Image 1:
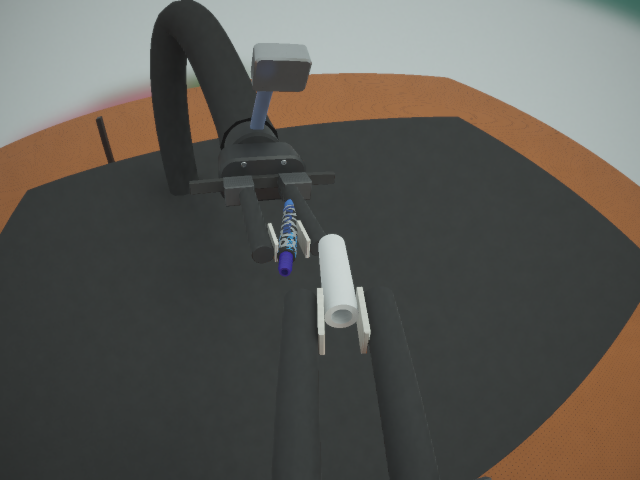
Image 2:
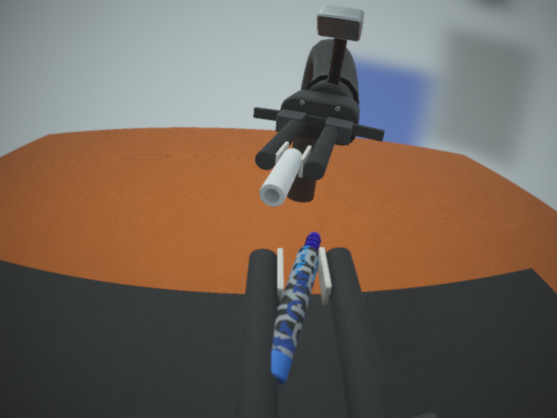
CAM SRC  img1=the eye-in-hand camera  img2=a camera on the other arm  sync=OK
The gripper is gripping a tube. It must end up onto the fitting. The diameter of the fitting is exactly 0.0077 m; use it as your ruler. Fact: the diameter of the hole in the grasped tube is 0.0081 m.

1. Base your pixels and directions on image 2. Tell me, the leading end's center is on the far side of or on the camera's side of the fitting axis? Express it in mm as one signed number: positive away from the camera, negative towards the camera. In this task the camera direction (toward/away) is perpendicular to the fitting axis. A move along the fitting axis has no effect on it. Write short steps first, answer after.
Image 2: leading end at x=271, y=195, fitting at x=314, y=236
Image 1: leading end at x=331, y=245, fitting at x=284, y=272
Let g be the gap along the axis, d the offset away from image 2's camera, and s the offset to the right in image 2
s ≈ -27.7 mm
In image 2 it looks 13.0 mm out along the axis: 0.65 g - 0.75 d - 0.12 s = 13.0
In image 1 it looks -15.6 mm out along the axis: 0.64 g + 0.71 d + 0.28 s = -15.6
Solving: g = 1.0 mm, d = -12.0 mm
So: -12.0
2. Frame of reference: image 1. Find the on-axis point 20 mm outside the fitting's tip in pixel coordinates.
x=282, y=298
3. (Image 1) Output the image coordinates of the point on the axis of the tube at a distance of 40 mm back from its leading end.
x=339, y=303
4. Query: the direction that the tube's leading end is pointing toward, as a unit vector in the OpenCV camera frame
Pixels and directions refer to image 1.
[-0.07, -0.54, 0.84]
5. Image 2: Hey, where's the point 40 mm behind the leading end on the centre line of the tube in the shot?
x=290, y=162
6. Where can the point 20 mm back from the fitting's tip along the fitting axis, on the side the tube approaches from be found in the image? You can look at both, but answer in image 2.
x=321, y=214
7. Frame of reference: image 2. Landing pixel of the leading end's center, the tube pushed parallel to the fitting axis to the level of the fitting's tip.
x=270, y=197
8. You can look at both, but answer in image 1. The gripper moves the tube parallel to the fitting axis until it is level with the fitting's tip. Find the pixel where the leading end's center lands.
x=331, y=243
